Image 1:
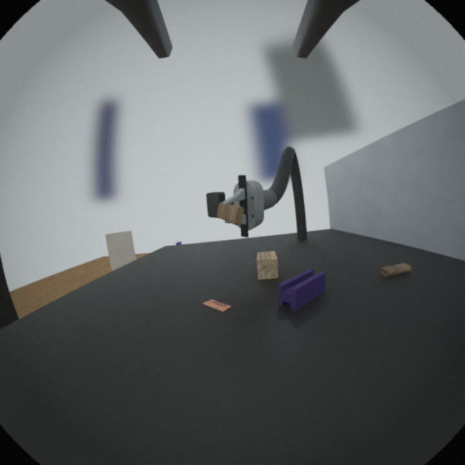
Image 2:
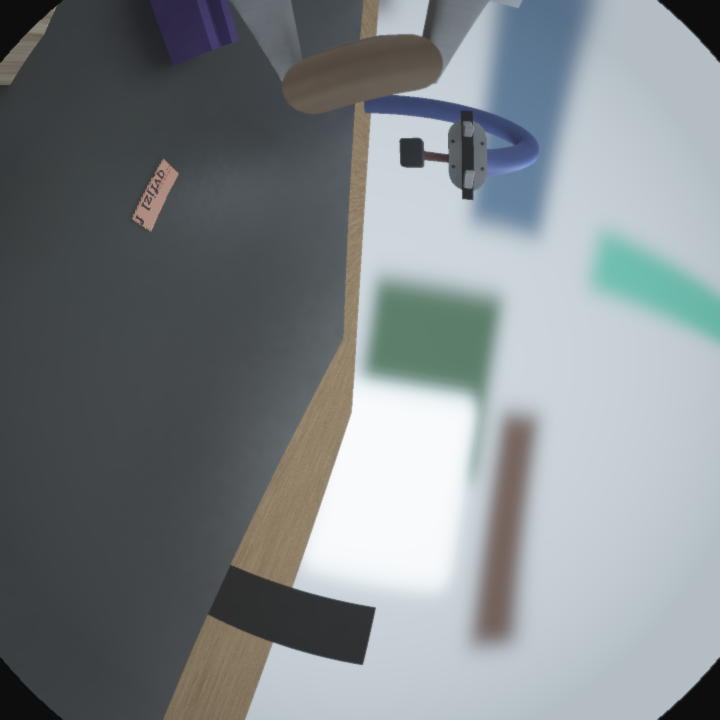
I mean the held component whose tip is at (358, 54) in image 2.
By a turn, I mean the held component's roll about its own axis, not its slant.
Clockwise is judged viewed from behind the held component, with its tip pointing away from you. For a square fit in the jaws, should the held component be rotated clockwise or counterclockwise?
Clockwise
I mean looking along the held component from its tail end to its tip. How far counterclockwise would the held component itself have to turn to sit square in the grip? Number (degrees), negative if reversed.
-17
